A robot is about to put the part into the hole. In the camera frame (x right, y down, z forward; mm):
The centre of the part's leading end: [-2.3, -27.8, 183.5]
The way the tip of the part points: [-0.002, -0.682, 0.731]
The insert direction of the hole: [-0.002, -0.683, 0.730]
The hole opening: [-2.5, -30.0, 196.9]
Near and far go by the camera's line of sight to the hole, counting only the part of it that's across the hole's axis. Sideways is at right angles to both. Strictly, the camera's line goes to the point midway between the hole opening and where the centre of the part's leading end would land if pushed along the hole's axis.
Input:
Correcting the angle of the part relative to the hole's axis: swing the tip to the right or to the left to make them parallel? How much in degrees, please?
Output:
0°
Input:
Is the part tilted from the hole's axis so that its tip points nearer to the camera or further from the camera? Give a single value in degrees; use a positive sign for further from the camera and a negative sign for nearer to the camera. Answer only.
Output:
0
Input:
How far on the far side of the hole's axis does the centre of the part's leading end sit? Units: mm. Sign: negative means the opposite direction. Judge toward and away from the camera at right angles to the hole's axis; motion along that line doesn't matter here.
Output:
-7.5
